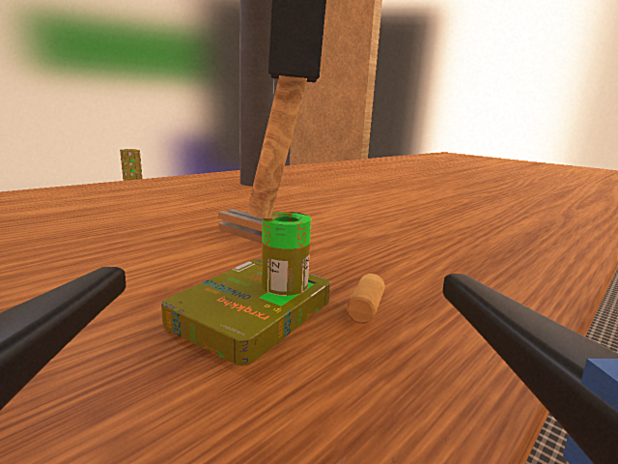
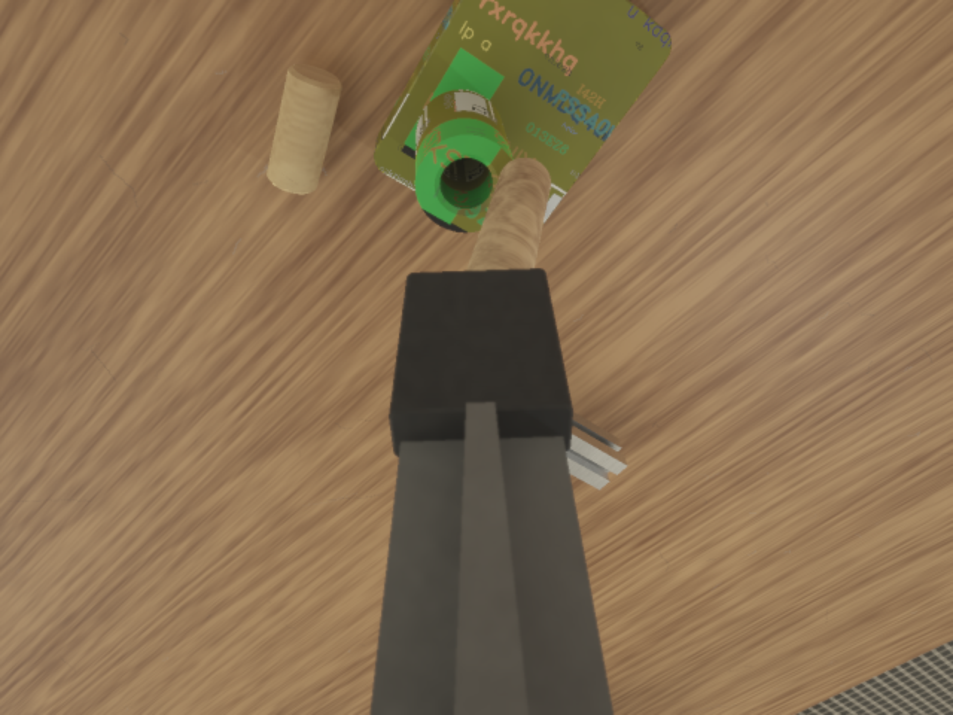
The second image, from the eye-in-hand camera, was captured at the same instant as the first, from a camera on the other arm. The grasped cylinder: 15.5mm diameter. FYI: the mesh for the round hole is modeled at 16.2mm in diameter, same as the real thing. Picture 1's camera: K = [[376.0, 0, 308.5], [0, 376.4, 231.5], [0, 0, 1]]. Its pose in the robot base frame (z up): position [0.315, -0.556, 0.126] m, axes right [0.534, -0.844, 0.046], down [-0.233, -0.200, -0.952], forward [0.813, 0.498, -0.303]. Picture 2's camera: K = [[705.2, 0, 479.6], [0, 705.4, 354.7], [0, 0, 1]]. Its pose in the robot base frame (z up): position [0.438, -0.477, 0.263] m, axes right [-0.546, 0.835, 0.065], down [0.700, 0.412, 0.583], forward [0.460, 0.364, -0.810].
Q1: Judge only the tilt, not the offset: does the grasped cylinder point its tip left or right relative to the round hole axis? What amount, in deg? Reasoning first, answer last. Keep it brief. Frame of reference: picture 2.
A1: Tip at x=524, y=182
30 mm back along its center line: x=512, y=228
If it were straight, that would be at x=538, y=226
The difference has a component of 25.8 px left
At about 3.82 px/mm, that's 25.8 / 3.82 = 6.8 mm
Its tail end leans asin(6.8 / 30) = 13° that way, so its tip points right
Answer: Right, 13°

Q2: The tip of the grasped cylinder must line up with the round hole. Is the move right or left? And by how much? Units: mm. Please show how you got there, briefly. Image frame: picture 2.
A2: Tip at x=524, y=182, round hole at x=466, y=185
Gap along the axis ≈ 1.9 mm
Pushed straight in, it lands at x=524, y=180
Its miss has a component of 57.3 px right
Scale that way ≈ 3.35 px/mm
Offset = 57.3 / 3.35 = 17.1 mm
Answer: Left, 17.1 mm

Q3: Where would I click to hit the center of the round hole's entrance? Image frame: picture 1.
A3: x=286, y=217

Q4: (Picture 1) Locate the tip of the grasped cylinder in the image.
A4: x=259, y=214

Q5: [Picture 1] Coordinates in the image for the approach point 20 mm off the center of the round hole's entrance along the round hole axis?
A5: x=287, y=186

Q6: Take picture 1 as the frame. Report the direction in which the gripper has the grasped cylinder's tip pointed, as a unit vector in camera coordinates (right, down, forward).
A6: [-0.27, 0.93, 0.27]

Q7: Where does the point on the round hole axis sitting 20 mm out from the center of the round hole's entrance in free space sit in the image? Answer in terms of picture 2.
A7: x=470, y=214

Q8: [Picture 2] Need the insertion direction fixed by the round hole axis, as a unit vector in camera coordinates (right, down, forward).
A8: [-0.07, -0.58, 0.81]

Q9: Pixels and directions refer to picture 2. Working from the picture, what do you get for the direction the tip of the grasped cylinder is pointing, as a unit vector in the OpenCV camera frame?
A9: [0.16, -0.60, 0.79]

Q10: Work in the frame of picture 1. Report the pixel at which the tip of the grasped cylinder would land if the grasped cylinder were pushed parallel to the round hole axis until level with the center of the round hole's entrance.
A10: x=259, y=217
